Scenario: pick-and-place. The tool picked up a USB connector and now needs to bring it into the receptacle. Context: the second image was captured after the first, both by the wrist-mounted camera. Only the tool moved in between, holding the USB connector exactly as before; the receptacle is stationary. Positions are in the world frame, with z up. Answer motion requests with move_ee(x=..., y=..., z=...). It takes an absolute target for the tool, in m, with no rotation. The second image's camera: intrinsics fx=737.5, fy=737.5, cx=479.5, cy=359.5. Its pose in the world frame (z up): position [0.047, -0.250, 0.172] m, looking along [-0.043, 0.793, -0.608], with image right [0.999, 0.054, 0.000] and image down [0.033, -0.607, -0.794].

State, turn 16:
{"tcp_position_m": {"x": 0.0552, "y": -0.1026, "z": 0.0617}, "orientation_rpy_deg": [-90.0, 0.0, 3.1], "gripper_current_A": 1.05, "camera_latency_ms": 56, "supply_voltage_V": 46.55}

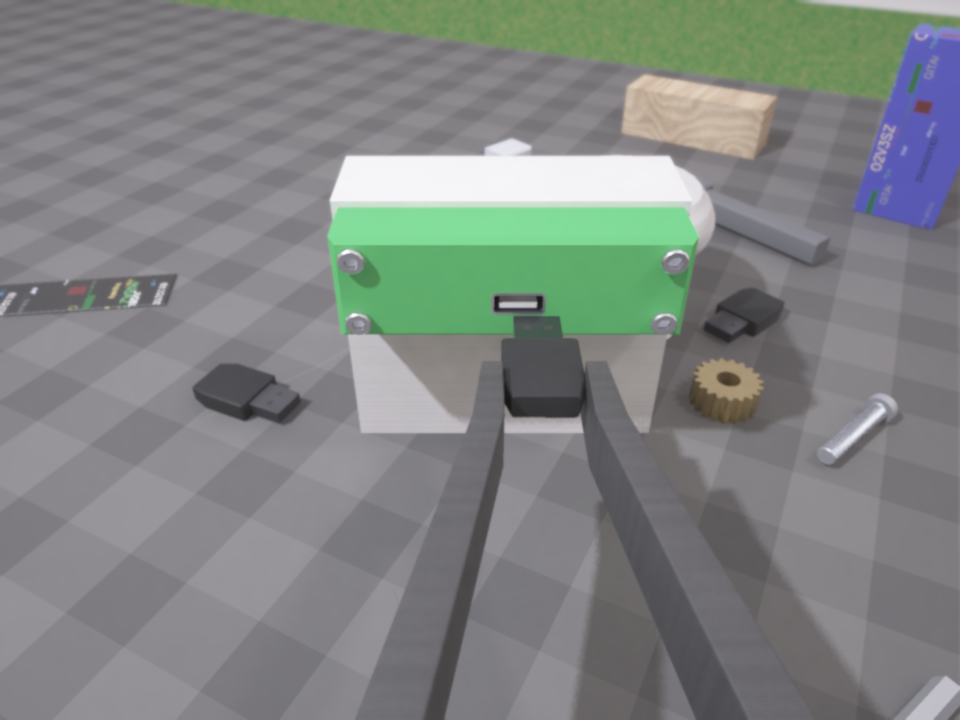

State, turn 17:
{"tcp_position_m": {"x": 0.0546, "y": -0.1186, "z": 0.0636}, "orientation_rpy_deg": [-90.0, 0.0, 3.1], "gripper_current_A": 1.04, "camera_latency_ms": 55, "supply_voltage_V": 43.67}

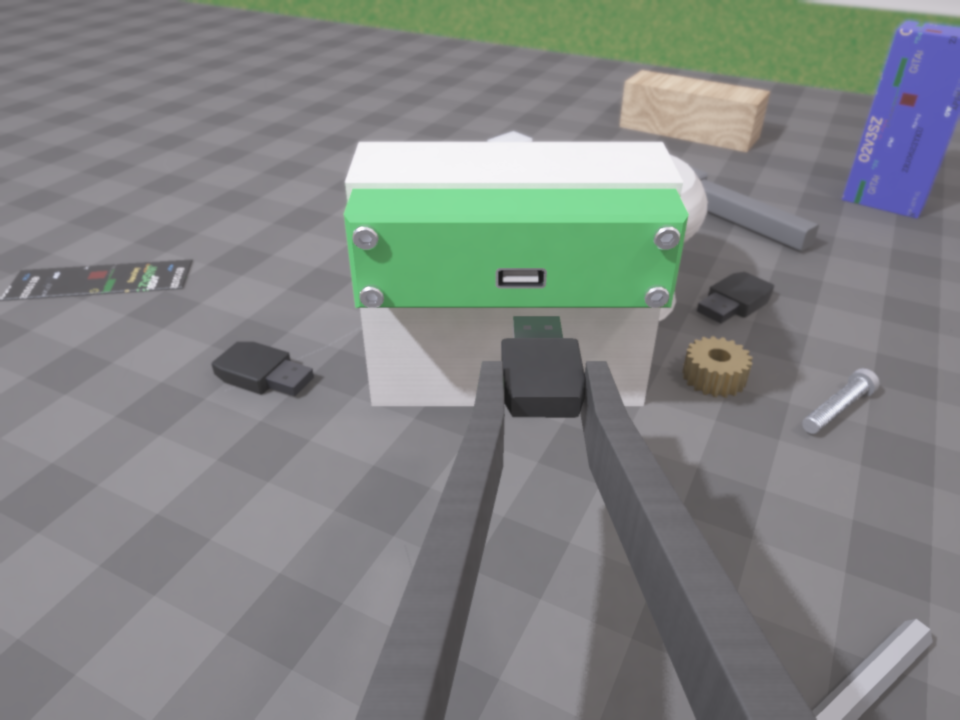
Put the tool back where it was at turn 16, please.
move_ee(x=0.0552, y=-0.1026, z=0.0617)
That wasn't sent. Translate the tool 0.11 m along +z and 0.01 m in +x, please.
move_ee(x=0.0646, y=-0.1186, z=0.1736)
